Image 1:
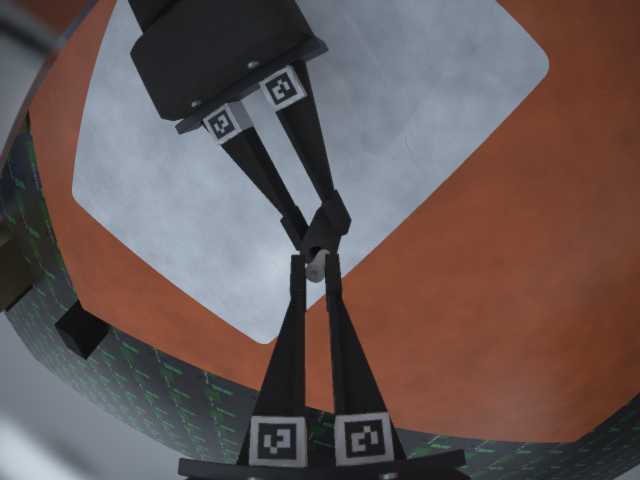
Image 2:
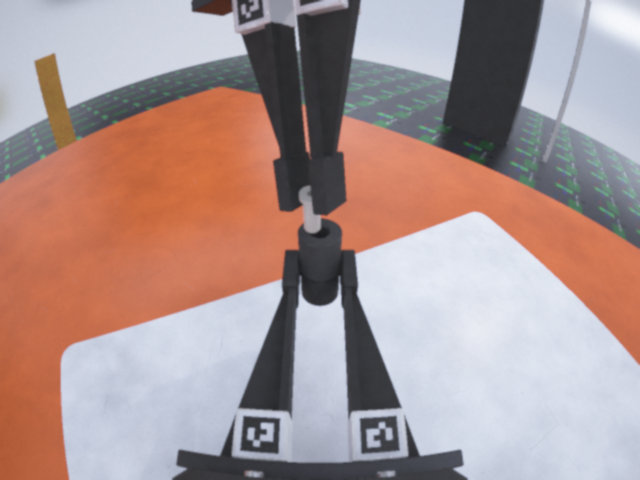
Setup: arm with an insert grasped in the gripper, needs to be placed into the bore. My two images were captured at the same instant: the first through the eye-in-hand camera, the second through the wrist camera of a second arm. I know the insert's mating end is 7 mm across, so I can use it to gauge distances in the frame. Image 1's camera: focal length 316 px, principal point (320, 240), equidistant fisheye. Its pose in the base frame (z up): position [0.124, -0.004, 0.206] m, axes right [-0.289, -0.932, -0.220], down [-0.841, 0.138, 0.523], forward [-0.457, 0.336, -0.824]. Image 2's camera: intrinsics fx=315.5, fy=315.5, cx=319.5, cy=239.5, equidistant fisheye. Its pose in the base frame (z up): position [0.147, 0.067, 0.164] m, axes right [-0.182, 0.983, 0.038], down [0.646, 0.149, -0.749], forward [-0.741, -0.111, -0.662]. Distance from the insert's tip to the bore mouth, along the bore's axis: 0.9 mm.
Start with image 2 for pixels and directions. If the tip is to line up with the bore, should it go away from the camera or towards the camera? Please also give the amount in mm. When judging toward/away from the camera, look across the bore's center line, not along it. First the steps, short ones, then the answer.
Image 2: tip at (312, 226), bore at (319, 231)
Image 1: tip at (324, 255), bore at (317, 253)
Let g be the gap along the axis, d the offset away from image 2's camera, and s the offset to the right in image 2
s ≈ -3.2 mm
In image 2 it looks 1.9 mm out along the axis: 0.76 g + 0.64 d + 0.01 s = 1.9
In image 1 it looks 3.7 mm across the axis (right is positive): 0.71 d - 0.71 s = 3.7
Solving: g = 0.8 mm, d = 2.0 mm
So: 2.0 mm towards
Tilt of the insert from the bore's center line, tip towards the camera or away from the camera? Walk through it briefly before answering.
Tip at (312, 226)
10 mm back along its center line: (311, 209)
If it were straight, that would be at (312, 207)
The difference has a component of 2.1 px towards the camera
At about 1.46 px/mm, that's 2.1 / 1.46 = 1.4 mm
Its back end leans asin(1.4 / 10) = 8° that way, so its tip points away from the camera
So: away
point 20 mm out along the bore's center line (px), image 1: (308, 277)
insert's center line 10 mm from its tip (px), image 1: (319, 264)
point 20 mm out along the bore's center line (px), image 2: (319, 191)
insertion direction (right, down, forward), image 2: [0.00, 0.75, 0.67]
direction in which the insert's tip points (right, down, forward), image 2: [0.00, 0.64, 0.77]
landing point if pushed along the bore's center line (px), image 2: (312, 228)
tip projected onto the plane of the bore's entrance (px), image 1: (324, 254)
